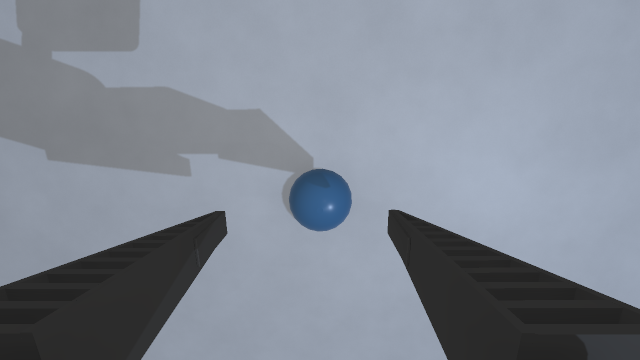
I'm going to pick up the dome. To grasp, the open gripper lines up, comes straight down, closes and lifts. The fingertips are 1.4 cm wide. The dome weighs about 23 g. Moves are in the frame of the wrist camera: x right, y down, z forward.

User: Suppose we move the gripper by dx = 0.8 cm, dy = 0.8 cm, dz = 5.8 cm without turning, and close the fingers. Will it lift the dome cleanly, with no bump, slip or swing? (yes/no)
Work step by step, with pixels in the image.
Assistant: Open fingertips: (262, 221) and (378, 220)
Their height above the table: 1.7 cm
Way in: clear.
The fingers overlap it by 0.9 cm from their tips.
They meet a corner or a slope.
That's too steep for friction to hold.
Answer: no
